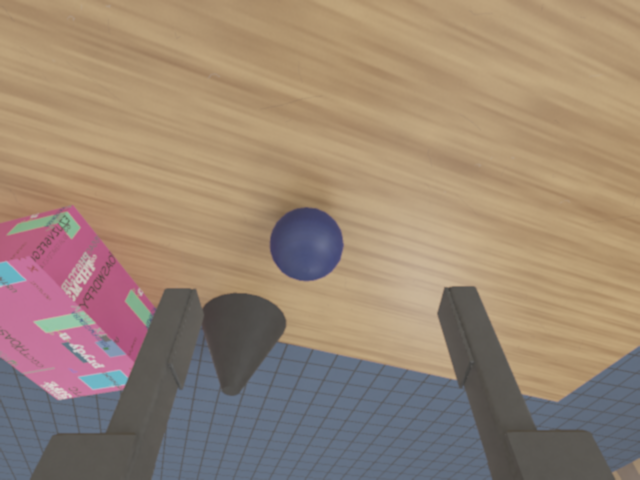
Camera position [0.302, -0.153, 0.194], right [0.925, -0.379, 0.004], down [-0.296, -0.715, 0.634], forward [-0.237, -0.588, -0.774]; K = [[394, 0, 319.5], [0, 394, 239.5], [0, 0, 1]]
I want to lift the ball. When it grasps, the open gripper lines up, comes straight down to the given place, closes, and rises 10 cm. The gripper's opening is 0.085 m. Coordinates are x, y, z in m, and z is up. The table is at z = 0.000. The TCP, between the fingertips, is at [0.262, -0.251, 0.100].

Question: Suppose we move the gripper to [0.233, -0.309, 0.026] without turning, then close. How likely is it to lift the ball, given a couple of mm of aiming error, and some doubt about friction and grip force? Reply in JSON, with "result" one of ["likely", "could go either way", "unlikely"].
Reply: {"result": "unlikely"}
